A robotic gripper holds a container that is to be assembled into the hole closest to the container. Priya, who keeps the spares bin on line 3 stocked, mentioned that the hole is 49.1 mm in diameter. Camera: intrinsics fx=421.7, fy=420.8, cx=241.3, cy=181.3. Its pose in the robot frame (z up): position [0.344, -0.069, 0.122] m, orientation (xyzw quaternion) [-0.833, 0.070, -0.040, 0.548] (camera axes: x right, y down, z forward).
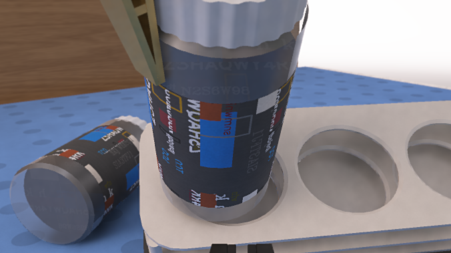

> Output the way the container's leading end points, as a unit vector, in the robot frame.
[0.00, 0.56, -0.83]
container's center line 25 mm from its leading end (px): (216, 141)
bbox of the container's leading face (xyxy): [165, 137, 263, 219]
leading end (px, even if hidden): (214, 175)
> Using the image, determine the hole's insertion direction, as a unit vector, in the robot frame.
[0.00, 0.56, -0.83]
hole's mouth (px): (231, 174)
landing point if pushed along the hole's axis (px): (214, 179)
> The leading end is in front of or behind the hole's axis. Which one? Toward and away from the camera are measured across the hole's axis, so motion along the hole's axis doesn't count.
in front
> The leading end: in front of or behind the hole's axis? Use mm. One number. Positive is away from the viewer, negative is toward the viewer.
-3.4
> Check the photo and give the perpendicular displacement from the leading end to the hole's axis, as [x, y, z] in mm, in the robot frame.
[8.0, 1.7, 1.2]
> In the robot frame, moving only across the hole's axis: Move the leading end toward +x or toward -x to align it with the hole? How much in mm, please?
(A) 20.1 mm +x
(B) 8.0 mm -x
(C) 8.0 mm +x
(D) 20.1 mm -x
C
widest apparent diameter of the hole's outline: 107 px
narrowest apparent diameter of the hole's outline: 88 px
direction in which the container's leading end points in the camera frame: [-0.08, 0.54, 0.84]
